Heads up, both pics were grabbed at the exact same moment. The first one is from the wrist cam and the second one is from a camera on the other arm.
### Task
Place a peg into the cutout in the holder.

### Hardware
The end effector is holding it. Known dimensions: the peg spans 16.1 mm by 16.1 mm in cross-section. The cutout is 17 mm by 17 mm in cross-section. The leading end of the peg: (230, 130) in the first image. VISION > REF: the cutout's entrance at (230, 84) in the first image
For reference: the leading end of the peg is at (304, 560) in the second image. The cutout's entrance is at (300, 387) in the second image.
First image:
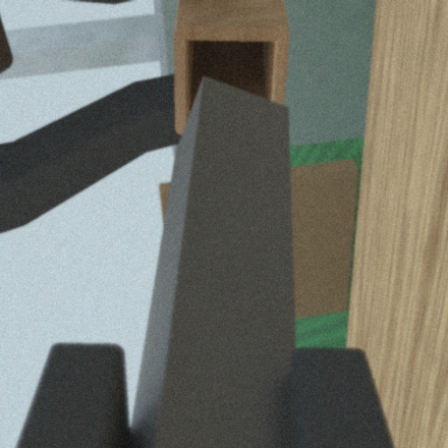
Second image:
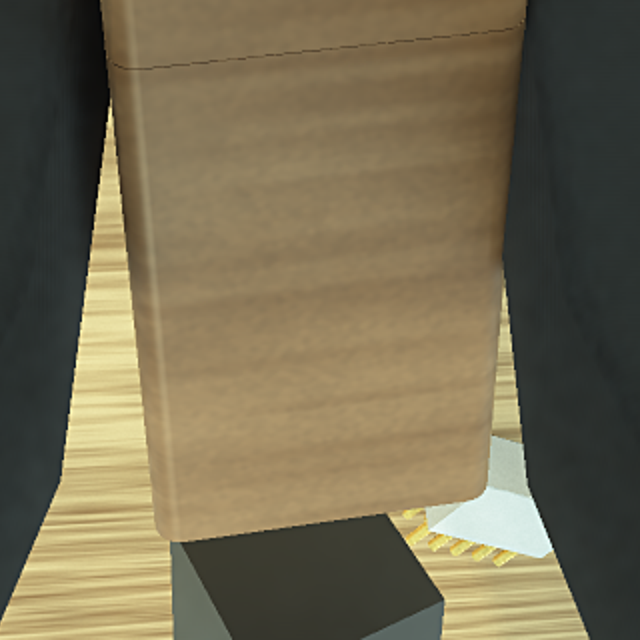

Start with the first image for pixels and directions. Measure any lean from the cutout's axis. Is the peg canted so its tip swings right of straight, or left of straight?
Right
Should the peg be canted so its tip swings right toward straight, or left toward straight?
Left
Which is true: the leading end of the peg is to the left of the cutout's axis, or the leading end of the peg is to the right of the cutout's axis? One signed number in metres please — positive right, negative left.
-0.0001
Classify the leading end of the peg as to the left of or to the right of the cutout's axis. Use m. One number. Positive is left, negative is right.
0.0001
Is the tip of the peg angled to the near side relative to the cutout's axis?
Yes
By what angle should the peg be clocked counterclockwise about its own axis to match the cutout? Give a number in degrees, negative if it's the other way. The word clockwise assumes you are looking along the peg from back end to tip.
19
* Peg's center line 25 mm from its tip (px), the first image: (224, 206)
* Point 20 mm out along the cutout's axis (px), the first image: (231, 129)
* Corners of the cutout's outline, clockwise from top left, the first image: (188, 41), (275, 42), (269, 124), (188, 122)
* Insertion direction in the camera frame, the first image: [0.02, -0.67, 0.74]
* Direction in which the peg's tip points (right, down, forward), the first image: [0.06, -0.70, 0.71]
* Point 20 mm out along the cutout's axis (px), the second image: (304, 556)
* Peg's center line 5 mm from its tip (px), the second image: (302, 600)
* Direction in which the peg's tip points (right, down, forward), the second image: [0.02, -0.86, -0.51]
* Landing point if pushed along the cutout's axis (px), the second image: (300, 388)
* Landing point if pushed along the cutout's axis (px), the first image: (229, 84)
